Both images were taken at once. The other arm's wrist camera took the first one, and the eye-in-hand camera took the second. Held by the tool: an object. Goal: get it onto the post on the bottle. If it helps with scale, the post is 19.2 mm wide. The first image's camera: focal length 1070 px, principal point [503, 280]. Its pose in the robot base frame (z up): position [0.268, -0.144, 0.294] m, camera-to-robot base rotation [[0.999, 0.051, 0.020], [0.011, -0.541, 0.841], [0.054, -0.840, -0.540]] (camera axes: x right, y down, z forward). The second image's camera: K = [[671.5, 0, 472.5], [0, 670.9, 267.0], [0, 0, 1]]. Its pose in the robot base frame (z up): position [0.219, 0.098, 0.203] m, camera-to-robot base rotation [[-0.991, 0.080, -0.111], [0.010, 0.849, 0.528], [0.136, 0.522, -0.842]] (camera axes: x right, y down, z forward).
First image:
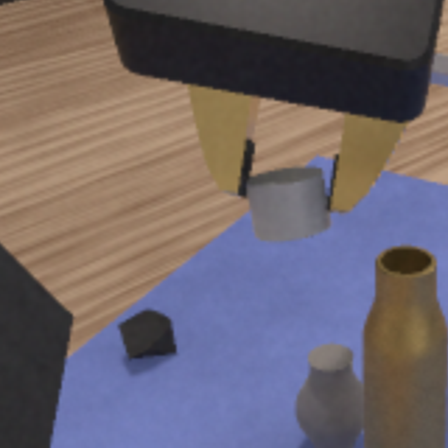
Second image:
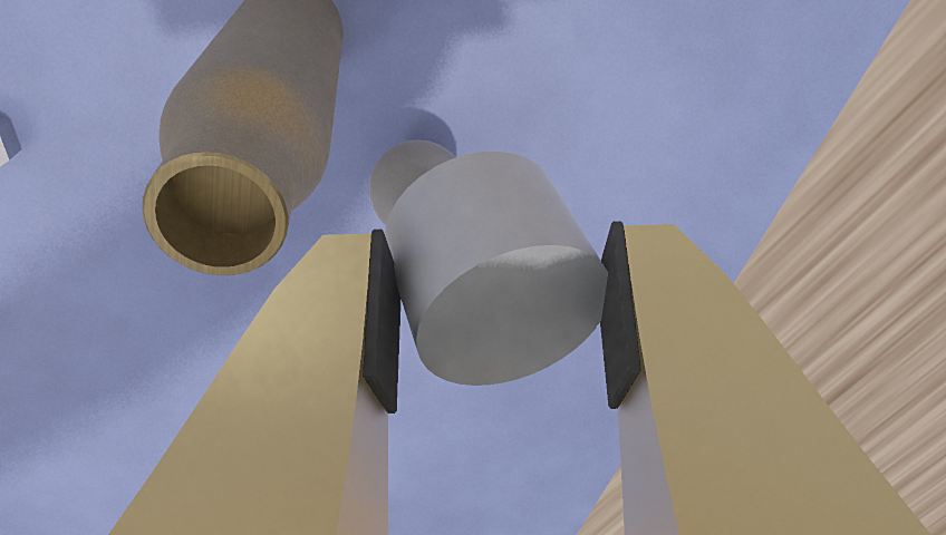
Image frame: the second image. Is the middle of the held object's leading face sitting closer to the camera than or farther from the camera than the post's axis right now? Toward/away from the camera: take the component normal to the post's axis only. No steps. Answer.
closer

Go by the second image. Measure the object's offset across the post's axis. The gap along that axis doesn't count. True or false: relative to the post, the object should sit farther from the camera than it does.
True

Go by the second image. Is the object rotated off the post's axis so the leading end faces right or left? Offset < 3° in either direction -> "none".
left

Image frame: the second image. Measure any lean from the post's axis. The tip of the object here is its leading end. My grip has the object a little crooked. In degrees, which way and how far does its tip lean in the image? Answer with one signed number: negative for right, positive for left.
12°

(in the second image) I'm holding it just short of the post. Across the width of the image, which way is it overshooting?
To the right.

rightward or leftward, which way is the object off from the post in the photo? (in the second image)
rightward

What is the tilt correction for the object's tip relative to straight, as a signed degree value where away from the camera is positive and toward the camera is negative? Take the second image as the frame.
+12°
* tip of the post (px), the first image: [406, 260]
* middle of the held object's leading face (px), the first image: [293, 230]
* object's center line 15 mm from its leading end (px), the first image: [285, 182]
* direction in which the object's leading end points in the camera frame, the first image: [0.11, 0.94, 0.32]
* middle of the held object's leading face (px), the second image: [472, 224]
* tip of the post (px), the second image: [216, 218]
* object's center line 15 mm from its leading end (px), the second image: [510, 308]
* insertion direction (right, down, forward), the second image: [-0.14, -0.52, 0.84]
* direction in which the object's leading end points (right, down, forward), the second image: [-0.29, -0.69, 0.66]
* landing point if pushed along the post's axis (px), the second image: [463, 193]
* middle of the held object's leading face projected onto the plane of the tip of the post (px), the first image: [295, 256]
